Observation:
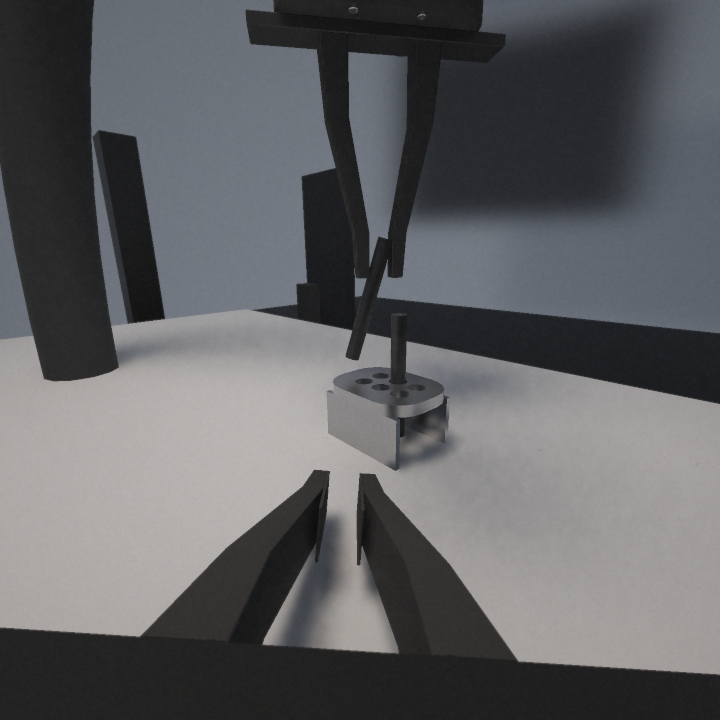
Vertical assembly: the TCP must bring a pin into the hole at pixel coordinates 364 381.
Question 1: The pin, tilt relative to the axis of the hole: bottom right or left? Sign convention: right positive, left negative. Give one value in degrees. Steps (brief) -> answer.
Bottom at [352, 357]
50 mm back along its center line: [373, 282]
If it were straight, that would be at [350, 279]
The difference has a component of 22.5 px right
At about 1.62 px/mm, that's 22.5 / 1.62 = 13.9 mm
Its tail end leans asin(13.9 / 50) = 16° that way, so its bottom points left
Answer: -16
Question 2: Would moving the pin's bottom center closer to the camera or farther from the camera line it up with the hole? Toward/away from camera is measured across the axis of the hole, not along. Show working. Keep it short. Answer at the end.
Bottom at [352, 357], hole at [364, 381]
Gap along the axis ≈ 9.7 mm
Pushed straight in, it lands at [352, 371]
Its miss has a component of 9.5 px farther from the camera
Scale that way ≈ 0.51 px/mm
Offset = 9.5 / 0.51 = 18.6 mm
Answer: closer
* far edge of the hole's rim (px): [363, 378]
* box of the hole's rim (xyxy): [355, 378, 373, 384]
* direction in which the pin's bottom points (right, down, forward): [-0.27, 0.93, 0.27]
